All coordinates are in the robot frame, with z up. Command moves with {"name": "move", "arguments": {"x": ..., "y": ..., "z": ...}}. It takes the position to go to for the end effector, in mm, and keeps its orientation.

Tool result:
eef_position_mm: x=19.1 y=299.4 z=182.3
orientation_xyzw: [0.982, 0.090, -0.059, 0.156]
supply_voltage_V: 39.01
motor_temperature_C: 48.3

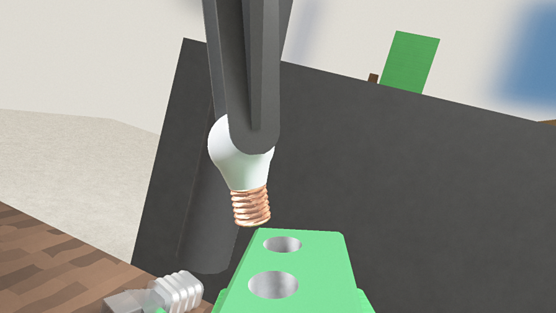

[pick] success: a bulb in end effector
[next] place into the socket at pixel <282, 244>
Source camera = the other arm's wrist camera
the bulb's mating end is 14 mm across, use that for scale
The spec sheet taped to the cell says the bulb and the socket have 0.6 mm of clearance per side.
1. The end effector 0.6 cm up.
{"name": "move", "arguments": {"x": 19.1, "y": 299.4, "z": 188.3}}
